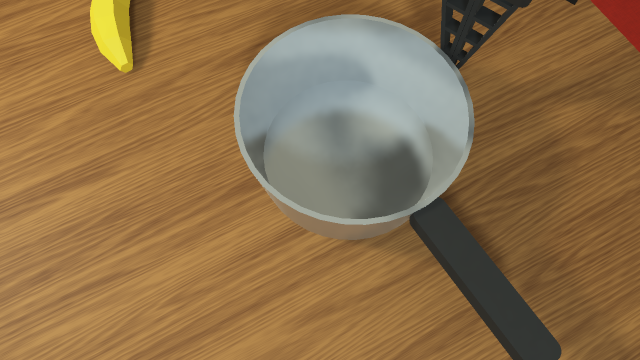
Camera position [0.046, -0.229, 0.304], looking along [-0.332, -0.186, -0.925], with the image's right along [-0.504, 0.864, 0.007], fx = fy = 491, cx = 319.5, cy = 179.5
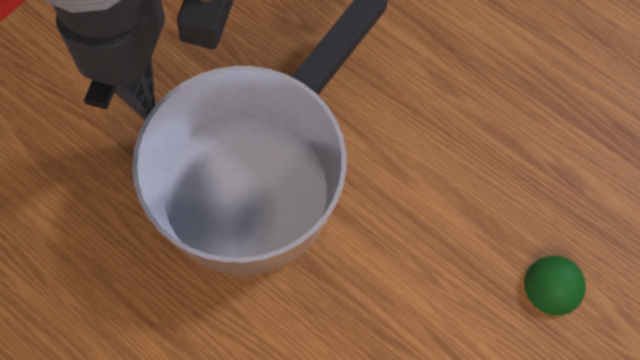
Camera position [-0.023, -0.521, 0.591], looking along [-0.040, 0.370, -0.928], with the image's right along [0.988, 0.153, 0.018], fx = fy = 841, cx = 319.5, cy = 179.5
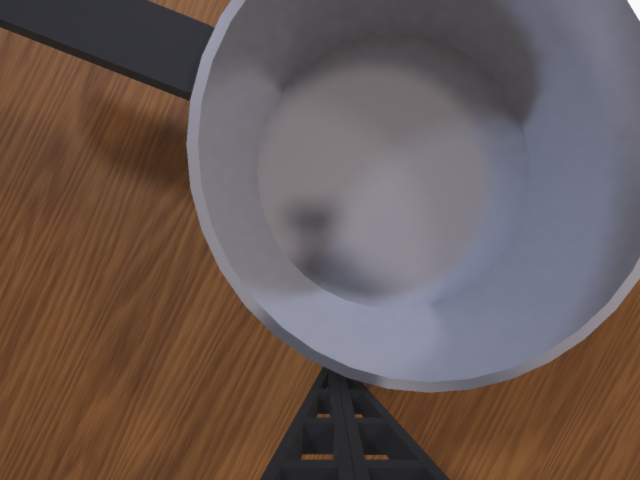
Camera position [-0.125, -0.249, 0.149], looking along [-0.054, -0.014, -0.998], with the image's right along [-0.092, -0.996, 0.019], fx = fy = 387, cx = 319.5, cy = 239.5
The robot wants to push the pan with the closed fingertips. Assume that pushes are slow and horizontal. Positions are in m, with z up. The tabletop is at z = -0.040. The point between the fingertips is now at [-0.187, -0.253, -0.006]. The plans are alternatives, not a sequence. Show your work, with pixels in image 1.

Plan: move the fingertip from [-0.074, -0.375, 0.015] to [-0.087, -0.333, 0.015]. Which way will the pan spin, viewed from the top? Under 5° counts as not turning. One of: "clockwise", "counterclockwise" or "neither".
Center of mass: [354, 145]
Path: [219, 99] to [283, 112]
Looking along the push, its line passes 0.002 m right of the center of mass.
That leaves almost no lever to turn it.
Answer: neither

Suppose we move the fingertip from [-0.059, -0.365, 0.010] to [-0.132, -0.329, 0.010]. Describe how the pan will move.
Center of mass: [354, 145]
Path: [220, 126] to [321, 70]
Looking along the push, its line passes 0.052 m left of the center of mass.
Pushing on the left turns it clockwise.
Answer: It slides, and turns clockwise by about 35° (seen from above).

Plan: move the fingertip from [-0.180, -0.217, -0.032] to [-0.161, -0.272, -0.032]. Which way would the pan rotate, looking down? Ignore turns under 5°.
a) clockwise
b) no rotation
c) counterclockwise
Center of mass: [354, 145]
Path: [476, 119] to [402, 106]
Looking along the push, its line passes 0.050 m right of the center of mass.
Pushing on the right turns it counterclockwise.
Answer: c

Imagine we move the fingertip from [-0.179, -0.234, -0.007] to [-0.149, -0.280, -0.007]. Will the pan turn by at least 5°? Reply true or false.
Center of mass: [354, 145]
Path: [464, 94] to [390, 96]
Looking along the push, its line passes 0.035 m right of the center of mass.
Pushing on the right turns it counterclockwise.
Answer: true
